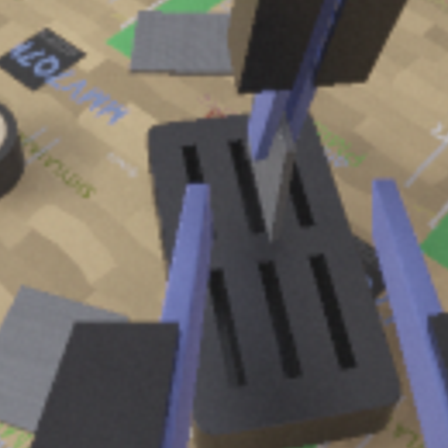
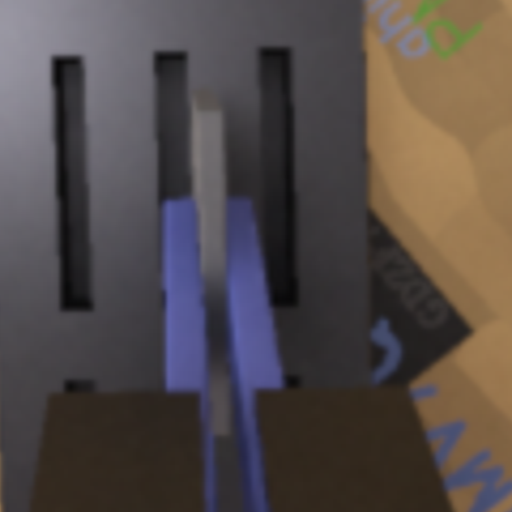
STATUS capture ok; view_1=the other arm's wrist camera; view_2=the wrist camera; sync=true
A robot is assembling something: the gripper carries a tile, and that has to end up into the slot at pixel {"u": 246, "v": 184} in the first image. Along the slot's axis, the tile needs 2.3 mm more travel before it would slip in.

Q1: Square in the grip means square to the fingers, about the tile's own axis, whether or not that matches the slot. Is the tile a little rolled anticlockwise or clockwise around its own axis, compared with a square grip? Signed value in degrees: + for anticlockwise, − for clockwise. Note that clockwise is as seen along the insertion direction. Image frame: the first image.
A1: 0

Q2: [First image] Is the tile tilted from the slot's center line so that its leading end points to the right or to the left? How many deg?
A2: Left, 2°

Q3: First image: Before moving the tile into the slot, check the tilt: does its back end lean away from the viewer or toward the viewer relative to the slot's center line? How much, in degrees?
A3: Toward, 6°

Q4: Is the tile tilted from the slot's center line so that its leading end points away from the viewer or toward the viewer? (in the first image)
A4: Away

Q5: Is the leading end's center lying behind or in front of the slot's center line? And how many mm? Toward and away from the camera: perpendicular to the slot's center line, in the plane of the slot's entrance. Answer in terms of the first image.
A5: In front, 3.8 mm

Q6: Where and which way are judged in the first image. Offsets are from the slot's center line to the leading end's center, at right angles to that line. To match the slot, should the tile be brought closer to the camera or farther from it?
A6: Farther
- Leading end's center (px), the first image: (262, 190)
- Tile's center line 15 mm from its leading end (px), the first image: (266, 164)
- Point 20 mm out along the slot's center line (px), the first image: (248, 144)
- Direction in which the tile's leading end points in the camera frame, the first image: [-0.03, 0.54, 0.84]
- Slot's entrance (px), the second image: (174, 181)
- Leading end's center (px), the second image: (203, 212)
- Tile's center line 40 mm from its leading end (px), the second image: (212, 262)
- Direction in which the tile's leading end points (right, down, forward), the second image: [0.07, -0.17, 0.98]
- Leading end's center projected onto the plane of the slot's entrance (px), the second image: (203, 211)
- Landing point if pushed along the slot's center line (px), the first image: (262, 194)
